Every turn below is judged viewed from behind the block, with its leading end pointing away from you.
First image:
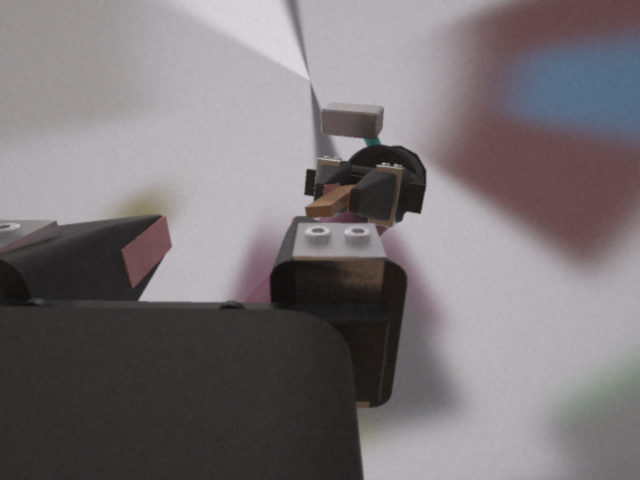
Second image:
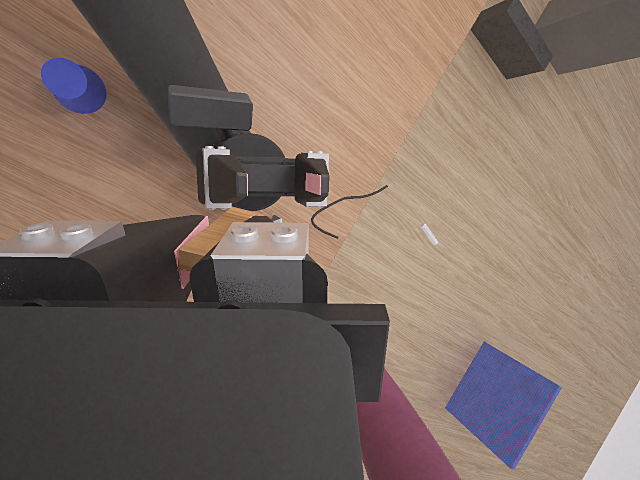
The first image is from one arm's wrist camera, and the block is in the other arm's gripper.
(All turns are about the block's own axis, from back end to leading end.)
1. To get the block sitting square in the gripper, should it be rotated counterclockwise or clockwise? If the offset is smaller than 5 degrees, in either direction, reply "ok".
counterclockwise
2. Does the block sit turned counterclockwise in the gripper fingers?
no
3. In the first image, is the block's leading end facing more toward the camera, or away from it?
toward
